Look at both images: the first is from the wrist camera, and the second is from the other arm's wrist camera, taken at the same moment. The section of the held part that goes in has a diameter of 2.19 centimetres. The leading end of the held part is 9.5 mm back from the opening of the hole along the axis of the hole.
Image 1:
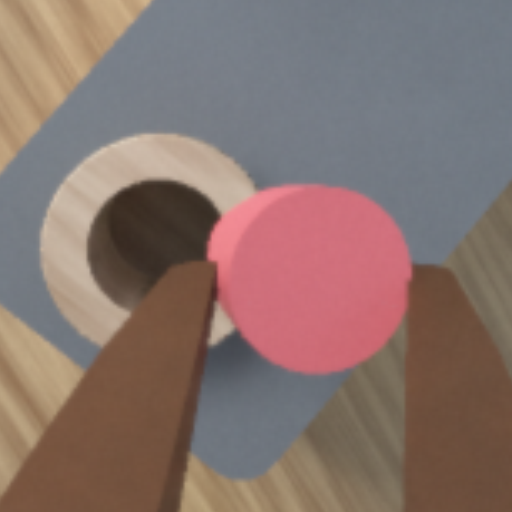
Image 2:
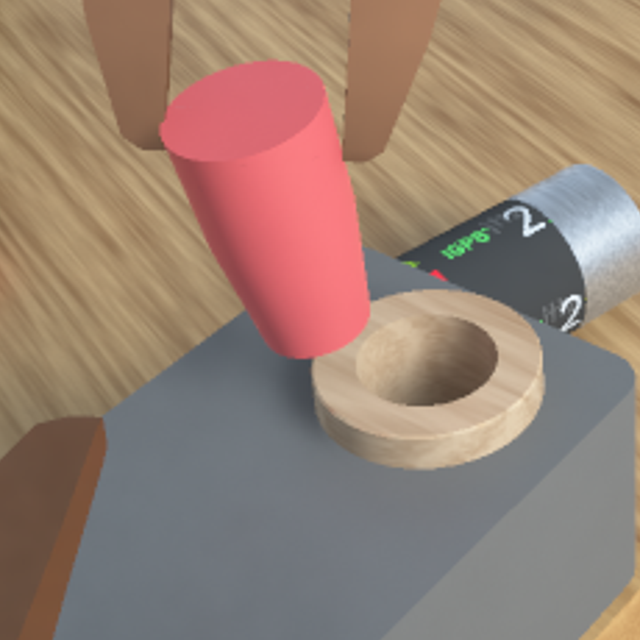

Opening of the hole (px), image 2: [426, 359]
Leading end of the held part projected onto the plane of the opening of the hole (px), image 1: [260, 244]
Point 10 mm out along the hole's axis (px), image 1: [155, 257]

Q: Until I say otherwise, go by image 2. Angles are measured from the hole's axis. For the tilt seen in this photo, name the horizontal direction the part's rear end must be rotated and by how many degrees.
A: Right, 9°
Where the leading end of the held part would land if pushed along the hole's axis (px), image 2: [323, 368]
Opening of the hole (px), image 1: [158, 248]
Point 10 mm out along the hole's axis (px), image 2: [422, 308]
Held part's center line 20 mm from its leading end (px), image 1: [289, 264]
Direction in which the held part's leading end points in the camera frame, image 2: [0.15, 0.76, 0.63]
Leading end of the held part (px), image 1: [262, 252]

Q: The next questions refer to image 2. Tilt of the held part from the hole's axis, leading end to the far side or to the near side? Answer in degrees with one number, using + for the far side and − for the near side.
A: 2

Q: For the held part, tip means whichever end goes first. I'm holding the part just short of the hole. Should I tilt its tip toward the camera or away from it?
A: Toward the camera.
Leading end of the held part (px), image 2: [316, 320]
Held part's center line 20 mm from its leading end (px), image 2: [281, 219]
